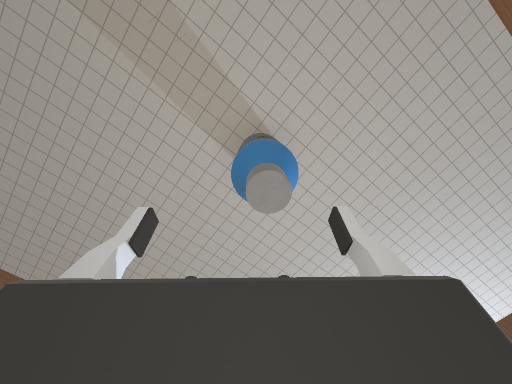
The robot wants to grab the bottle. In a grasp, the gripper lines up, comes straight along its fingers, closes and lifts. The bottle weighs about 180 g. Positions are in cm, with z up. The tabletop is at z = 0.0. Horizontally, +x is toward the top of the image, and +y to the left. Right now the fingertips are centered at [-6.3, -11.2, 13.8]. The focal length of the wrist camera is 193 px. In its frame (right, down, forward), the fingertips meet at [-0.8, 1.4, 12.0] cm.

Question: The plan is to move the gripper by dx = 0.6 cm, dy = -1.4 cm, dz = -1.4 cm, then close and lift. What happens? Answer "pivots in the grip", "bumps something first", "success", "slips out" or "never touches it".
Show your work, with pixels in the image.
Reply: Open fingertips: [184, 196] and [343, 196]
Their height above the table: 12.4 cm
Way in: clear.
The fingers overlap it by 1.4 cm from their tips.
Width at the pads: 2.7 cm
Once gripped, the pads press on it about 5° from head-on.
Weight: about 180 g
Center of mass: [262, 164]
The pads can hold that.
Answer: success

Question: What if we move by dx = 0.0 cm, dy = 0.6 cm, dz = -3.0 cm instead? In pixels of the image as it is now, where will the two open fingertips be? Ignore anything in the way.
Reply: [167, 196] and [307, 196]

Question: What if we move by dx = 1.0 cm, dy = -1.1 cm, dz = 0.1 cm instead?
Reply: [171, 200] and [351, 199]

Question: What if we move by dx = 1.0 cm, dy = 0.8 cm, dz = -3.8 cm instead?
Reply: [165, 181] and [303, 181]

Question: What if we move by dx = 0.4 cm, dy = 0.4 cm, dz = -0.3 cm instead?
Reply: [151, 206] and [322, 205]

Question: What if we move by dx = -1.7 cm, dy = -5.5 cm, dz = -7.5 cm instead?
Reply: [247, 195] and [353, 195]

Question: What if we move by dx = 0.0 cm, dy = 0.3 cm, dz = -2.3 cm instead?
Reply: [167, 200] and [314, 199]

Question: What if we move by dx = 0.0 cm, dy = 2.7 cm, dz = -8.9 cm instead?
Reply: [169, 176] and [272, 175]

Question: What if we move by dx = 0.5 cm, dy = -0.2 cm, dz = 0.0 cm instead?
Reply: [158, 206] and [334, 205]
